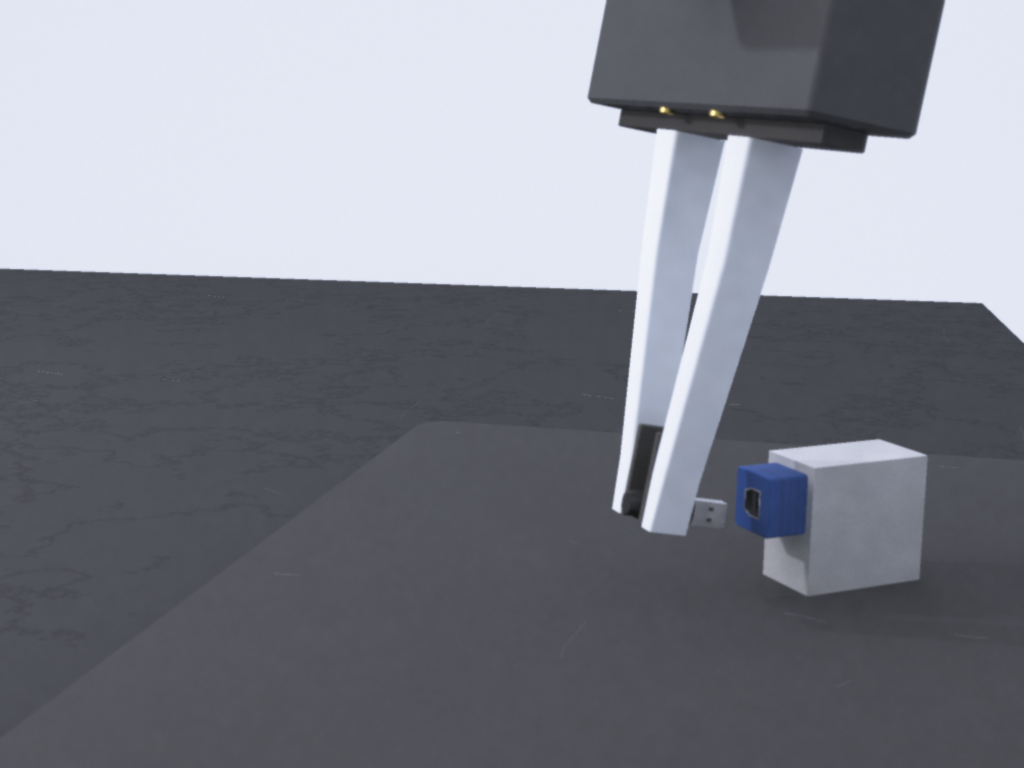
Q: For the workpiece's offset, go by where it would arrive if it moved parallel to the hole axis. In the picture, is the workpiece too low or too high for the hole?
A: It's too low in the picture.
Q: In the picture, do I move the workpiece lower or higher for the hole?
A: Move it higher in the picture.
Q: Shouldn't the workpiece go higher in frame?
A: Yes
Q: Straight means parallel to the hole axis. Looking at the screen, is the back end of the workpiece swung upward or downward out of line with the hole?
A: upward
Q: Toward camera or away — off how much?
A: 0.9 mm away from the camera.
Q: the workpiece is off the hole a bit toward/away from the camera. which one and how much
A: away, 0.9 mm
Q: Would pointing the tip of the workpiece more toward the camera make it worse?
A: Yes
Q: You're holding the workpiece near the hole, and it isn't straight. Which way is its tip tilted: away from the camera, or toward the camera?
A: toward
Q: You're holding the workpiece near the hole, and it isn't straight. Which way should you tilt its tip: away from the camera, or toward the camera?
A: away
